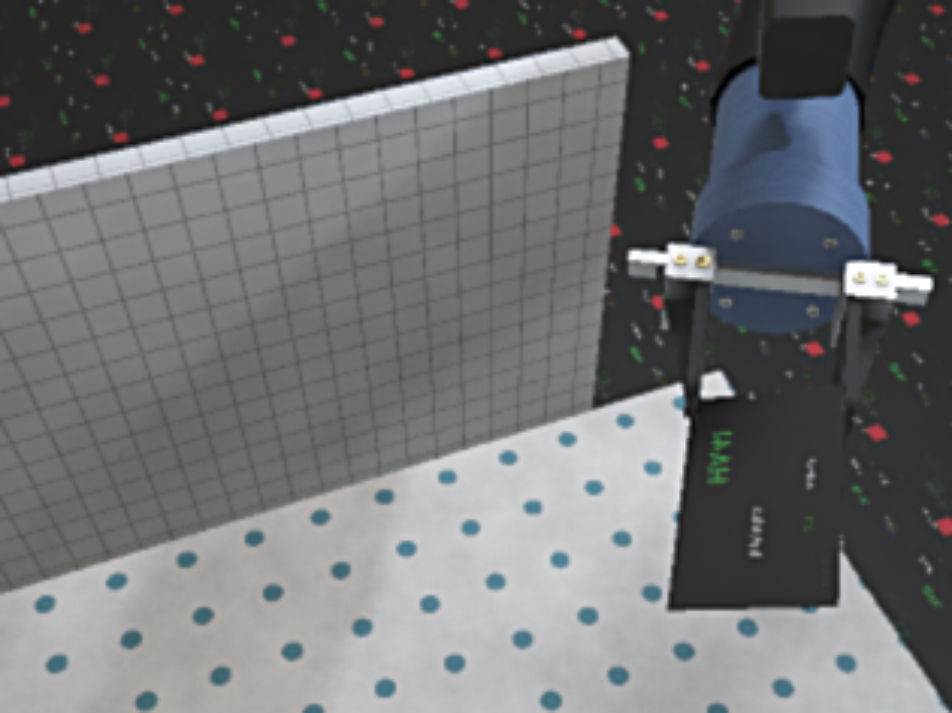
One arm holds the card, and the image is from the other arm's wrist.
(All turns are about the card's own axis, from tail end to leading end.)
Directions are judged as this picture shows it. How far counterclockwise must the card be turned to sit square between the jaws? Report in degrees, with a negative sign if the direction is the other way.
-19
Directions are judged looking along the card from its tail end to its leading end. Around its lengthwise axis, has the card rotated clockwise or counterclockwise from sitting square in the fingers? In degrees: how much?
clockwise, 19°
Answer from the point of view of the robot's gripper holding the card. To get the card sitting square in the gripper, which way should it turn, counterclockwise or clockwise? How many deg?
counterclockwise, 19°
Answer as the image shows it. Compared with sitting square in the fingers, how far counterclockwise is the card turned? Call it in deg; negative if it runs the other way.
19
